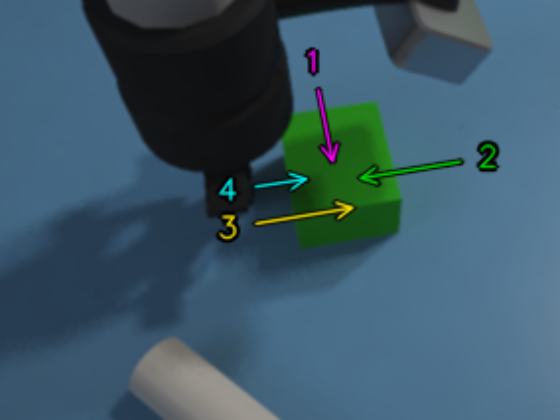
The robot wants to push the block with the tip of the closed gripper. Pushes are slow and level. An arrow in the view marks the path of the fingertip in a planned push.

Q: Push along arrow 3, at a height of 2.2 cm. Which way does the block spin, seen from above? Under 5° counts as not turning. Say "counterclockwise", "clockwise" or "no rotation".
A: counterclockwise
